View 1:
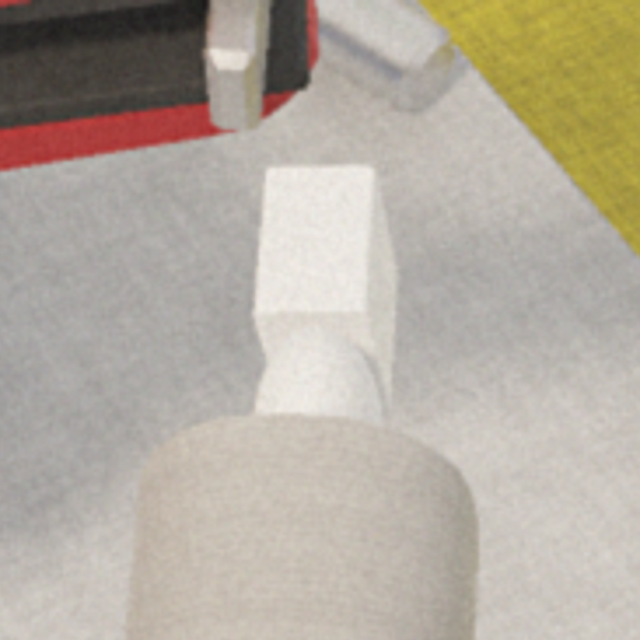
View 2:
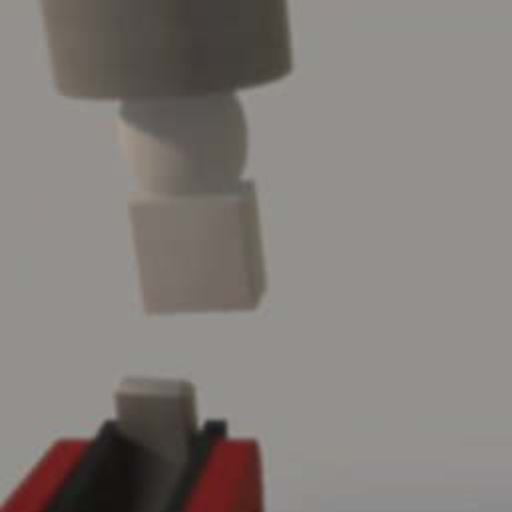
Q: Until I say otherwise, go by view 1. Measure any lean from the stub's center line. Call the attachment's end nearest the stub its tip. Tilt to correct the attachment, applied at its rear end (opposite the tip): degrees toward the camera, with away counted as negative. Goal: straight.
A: -2.3°

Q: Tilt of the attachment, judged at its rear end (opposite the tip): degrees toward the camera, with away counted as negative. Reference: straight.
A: 2.3°

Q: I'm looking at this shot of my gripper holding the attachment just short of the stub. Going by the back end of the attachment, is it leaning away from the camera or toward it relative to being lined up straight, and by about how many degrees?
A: Toward the camera, 2.3°

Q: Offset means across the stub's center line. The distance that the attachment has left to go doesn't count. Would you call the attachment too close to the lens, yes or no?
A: No

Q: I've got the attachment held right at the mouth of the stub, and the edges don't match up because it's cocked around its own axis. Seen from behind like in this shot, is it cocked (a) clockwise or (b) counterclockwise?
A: b

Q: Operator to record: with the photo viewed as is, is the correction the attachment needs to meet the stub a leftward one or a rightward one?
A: Leftward

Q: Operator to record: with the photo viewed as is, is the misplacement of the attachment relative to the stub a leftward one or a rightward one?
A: Rightward

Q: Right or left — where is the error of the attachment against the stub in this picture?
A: Right
